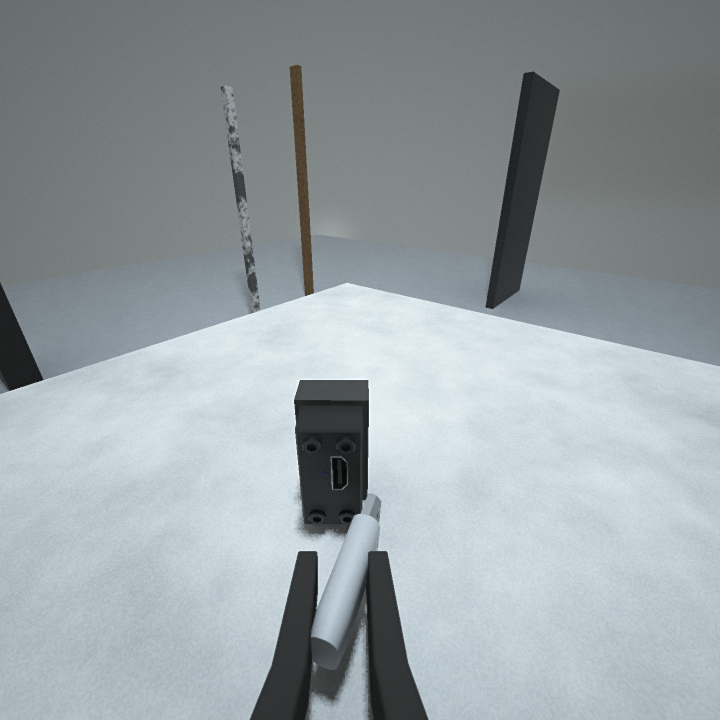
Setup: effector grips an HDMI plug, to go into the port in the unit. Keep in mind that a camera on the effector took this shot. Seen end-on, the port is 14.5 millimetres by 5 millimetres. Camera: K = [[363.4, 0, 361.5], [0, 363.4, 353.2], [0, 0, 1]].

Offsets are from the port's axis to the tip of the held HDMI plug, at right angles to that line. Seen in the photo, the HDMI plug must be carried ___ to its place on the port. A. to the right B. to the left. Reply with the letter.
B

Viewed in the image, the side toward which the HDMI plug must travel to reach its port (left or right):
Left

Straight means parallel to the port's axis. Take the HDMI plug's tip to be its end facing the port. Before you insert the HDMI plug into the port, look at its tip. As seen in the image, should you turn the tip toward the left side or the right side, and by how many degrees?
The left side, 18 degrees

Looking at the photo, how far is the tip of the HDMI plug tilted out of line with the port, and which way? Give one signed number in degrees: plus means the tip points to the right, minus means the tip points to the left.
18°

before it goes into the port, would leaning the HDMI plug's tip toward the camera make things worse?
yes

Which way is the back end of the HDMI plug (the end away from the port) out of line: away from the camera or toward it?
Away from the camera

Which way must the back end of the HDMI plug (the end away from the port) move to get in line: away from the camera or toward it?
Toward it

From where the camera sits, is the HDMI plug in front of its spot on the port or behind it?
behind
